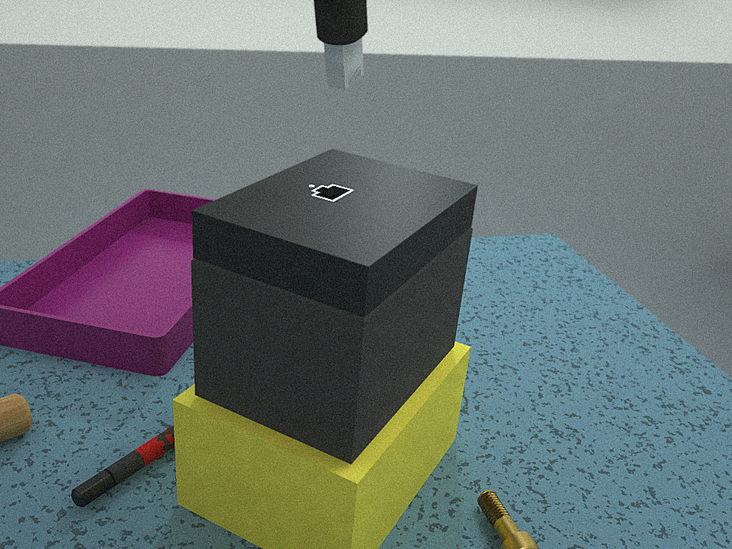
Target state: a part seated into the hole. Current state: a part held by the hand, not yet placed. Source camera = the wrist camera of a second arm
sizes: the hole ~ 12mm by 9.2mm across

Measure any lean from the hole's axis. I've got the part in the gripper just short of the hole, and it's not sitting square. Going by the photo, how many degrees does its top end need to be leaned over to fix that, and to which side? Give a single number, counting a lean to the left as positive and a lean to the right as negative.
-7°
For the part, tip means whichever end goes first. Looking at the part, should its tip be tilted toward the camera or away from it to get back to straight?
toward
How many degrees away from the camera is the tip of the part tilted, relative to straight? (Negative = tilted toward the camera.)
14°
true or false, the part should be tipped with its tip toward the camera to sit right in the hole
true
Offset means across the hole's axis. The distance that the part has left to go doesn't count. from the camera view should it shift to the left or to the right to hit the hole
to the left
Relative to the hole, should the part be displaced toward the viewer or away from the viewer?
Toward the viewer
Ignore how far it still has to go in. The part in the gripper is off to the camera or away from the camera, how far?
Away from the camera, 3.1 mm.
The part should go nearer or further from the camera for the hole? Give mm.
Nearer, 3.1 mm.
